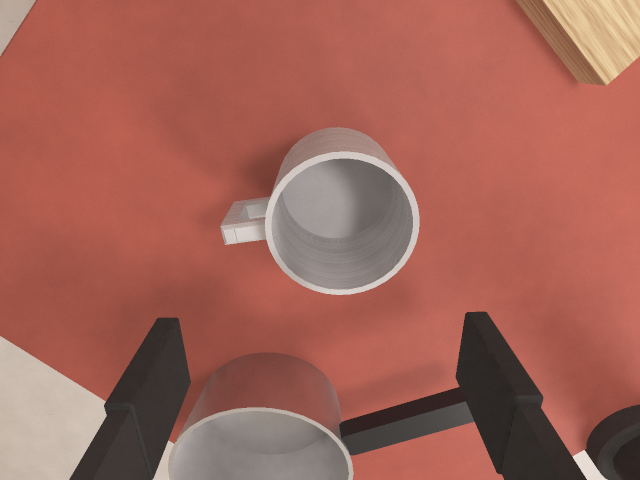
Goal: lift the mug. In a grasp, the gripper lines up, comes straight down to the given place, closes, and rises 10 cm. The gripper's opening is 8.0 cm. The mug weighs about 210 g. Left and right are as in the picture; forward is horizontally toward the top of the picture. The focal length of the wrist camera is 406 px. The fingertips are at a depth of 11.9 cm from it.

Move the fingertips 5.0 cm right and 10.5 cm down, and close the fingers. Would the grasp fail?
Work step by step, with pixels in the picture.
Open fingertips: [338, 220] and [489, 217]
Their height above the table: 8.0 cm
Way in: clear.
Between the pads: nothing. They close 0.3 cm short of it.
Answer: Yes
